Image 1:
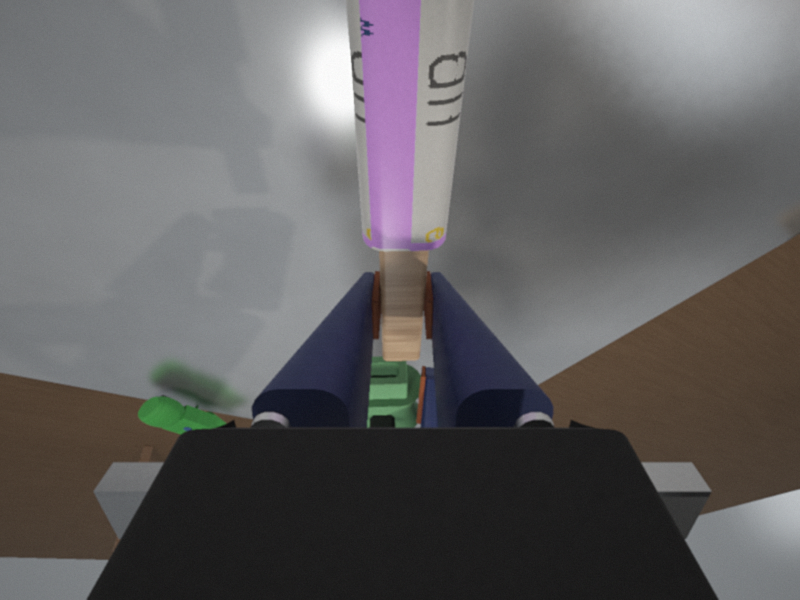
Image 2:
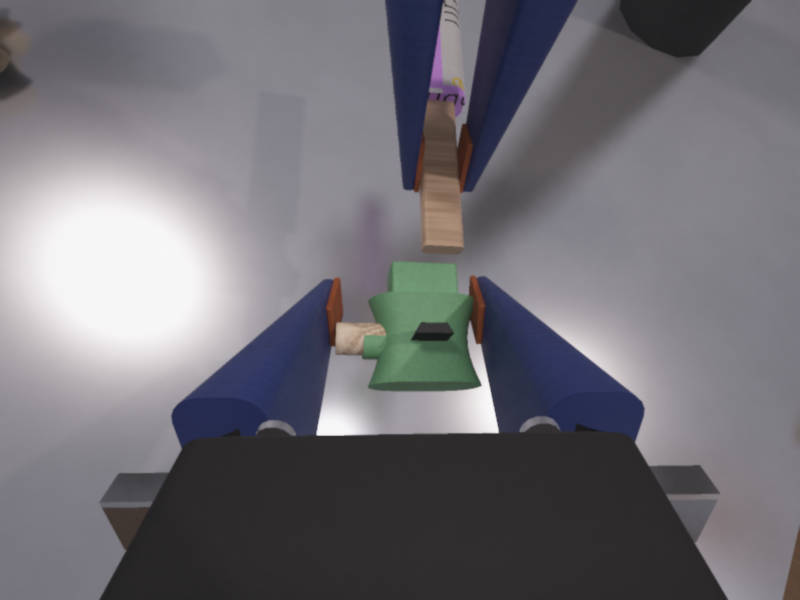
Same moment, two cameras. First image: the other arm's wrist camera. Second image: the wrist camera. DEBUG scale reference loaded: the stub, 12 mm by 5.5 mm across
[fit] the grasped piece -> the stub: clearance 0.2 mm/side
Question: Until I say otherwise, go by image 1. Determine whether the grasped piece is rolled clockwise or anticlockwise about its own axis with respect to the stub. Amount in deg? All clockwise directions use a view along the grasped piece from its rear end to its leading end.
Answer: 0.0°
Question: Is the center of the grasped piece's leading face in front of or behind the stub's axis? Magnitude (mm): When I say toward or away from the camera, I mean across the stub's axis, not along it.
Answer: in front, 1.8 mm
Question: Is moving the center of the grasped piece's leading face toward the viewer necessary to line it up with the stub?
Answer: no
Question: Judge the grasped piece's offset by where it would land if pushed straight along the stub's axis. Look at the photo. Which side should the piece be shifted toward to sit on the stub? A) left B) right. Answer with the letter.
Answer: B
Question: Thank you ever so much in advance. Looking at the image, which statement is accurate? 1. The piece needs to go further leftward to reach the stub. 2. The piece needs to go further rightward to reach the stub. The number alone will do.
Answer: 2
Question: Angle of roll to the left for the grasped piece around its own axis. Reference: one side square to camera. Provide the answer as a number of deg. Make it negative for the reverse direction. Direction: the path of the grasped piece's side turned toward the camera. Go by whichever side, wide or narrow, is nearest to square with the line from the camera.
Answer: 2.0
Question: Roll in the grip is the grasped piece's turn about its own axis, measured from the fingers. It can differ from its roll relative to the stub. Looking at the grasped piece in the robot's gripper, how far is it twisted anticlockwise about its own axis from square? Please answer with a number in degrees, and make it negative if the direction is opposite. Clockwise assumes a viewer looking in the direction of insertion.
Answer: -8.7
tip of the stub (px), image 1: [401, 353]
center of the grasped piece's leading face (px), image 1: [380, 370]
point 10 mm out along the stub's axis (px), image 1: [400, 369]
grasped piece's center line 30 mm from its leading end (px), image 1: [382, 410]
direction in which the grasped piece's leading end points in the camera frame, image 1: [0.01, -0.64, -0.77]
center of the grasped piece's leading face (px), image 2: [421, 270]
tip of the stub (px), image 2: [442, 249]
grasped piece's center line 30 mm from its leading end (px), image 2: [424, 377]
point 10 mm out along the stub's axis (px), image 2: [444, 282]
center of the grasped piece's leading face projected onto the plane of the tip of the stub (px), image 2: [420, 246]
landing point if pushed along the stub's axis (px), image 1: [380, 358]
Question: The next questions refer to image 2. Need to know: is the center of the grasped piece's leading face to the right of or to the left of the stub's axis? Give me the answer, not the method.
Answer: left
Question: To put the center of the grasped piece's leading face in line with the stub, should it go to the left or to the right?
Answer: right
